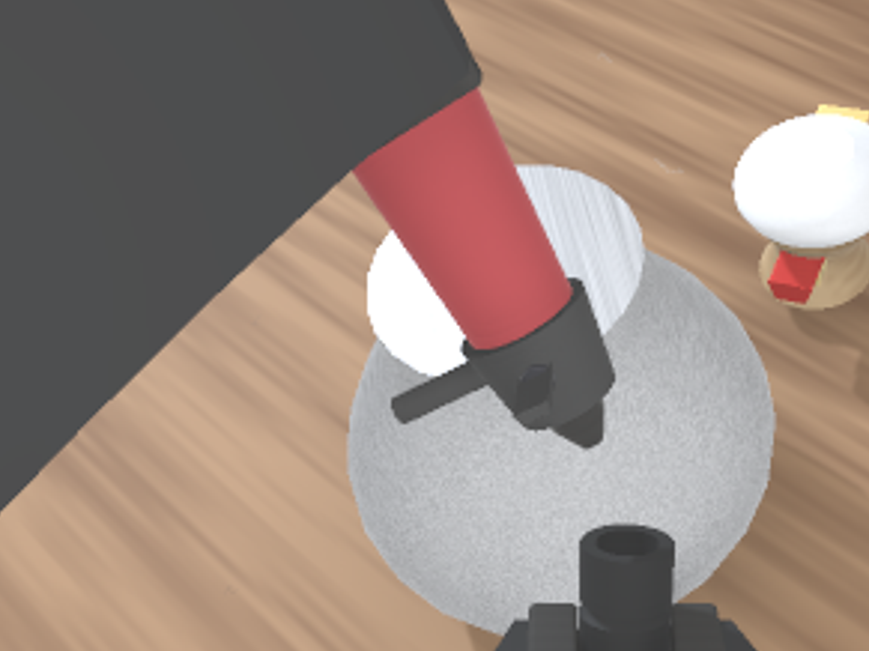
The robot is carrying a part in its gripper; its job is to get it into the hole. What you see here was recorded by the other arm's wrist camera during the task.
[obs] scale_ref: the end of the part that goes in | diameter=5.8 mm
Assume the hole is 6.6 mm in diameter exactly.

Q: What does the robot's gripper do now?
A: Tilt the part's rear end 28 degrees right and 9 degrees away from the camera, pivoting on its leading end. Shift the part 3.8 mm right and 0.6 mm toward the camera. Then push it straight in.
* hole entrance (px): (627, 542)
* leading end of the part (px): (592, 441)
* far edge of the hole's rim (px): (627, 529)
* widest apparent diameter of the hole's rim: 65 px
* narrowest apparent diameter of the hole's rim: 26 px
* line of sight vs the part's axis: 66 degrees
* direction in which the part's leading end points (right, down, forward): [0.46, 0.76, 0.45]

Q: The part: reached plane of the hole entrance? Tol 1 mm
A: no
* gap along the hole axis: 10.6 mm
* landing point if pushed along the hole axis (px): (590, 539)
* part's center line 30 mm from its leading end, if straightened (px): (599, 122)
